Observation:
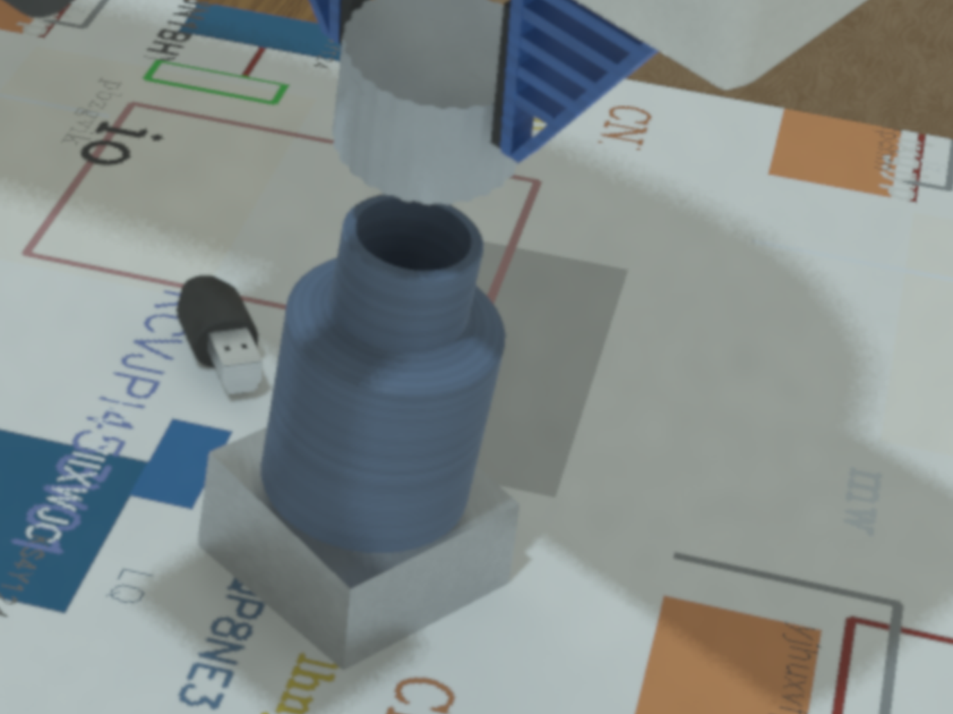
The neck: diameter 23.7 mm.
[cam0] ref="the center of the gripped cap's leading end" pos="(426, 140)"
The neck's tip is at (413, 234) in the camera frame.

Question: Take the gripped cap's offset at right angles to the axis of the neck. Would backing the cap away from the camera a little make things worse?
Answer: Yes
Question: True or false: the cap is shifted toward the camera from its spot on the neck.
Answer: False
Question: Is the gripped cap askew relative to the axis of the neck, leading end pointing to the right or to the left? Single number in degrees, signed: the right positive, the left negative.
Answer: 2.0
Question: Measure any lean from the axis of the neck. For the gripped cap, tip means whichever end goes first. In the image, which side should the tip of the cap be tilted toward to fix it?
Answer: Left
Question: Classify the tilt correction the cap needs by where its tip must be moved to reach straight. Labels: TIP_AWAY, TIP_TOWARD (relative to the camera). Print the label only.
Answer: TIP_TOWARD
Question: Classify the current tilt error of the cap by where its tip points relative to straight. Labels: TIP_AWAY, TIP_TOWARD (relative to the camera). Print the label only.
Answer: TIP_AWAY
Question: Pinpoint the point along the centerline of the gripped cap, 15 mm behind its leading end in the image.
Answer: (438, 67)
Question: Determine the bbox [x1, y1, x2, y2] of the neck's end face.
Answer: [345, 192, 481, 277]
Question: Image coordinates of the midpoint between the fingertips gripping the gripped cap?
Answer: (428, 90)
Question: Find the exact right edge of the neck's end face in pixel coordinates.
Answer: (481, 247)
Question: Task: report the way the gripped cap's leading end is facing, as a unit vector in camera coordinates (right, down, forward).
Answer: [-0.09, 0.69, 0.72]
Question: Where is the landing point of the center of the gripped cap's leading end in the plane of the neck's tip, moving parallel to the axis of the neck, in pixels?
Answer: (409, 229)
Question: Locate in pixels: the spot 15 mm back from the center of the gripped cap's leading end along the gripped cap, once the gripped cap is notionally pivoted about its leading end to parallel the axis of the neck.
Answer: (442, 62)
